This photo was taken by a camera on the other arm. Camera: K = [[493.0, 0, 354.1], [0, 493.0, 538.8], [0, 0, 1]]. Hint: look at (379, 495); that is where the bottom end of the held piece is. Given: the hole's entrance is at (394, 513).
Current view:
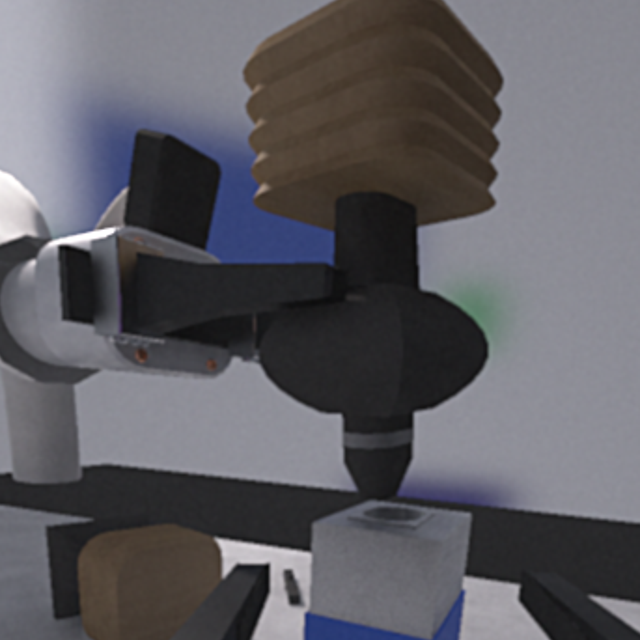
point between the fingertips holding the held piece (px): (389, 303)
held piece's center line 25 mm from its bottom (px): (378, 419)
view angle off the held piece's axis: 75°
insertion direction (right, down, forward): [-0.06, 0.97, 0.24]
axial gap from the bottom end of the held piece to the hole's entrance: 5.6 mm
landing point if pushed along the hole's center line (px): (377, 511)
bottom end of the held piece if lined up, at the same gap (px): (396, 496)
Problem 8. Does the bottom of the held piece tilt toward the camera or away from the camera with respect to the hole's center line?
away
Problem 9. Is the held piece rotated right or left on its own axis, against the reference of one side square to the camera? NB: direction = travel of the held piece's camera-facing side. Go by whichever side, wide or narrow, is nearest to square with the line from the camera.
left
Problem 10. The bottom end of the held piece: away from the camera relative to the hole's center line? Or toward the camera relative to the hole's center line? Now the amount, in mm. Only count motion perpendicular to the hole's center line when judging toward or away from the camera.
Hard to tell from this view: somewhere between 5.0 mm toward and 10.0 mm away. I'd look again from closer, or from another side.
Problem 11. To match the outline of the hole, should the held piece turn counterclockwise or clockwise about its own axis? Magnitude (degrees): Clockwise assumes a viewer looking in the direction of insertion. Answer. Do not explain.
counterclockwise, 14°
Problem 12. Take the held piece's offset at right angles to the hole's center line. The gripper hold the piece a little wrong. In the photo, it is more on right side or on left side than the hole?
Left side
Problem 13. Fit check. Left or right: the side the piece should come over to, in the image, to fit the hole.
Right
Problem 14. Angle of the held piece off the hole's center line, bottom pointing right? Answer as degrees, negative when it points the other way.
+4
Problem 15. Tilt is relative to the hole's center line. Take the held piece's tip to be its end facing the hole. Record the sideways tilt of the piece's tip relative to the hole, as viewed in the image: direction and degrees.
Right, 4°
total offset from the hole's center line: 5.6 mm
